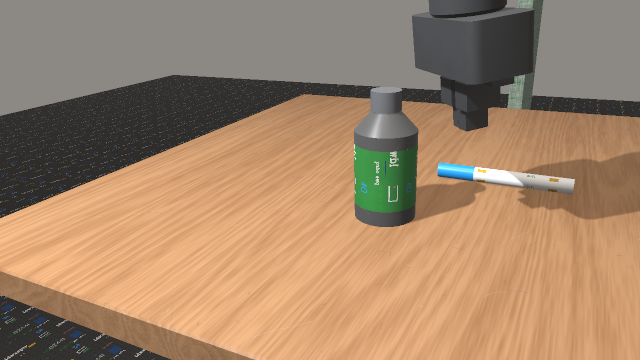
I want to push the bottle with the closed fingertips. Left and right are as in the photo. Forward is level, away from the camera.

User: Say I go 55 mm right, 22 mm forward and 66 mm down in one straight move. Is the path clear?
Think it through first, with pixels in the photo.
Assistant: Path of the gripper's tip: [470, 126] to [517, 185]
Height above the table: 93 mm to 27 mm
Nothing is in the way.
Answer: Yes.
